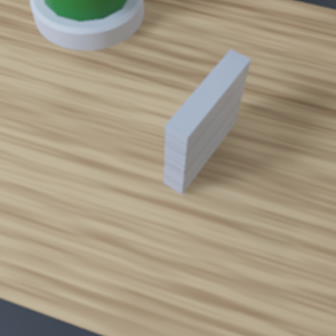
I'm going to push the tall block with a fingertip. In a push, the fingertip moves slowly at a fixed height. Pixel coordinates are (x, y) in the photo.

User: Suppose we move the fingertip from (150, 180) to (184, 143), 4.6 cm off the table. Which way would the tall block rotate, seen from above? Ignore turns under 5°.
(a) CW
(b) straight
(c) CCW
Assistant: b
